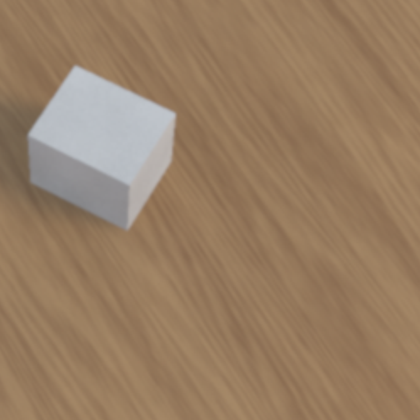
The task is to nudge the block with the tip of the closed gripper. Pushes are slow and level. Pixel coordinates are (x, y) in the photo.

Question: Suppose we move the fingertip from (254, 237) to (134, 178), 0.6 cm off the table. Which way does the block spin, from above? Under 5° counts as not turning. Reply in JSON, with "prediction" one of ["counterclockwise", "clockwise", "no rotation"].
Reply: {"prediction": "no rotation"}
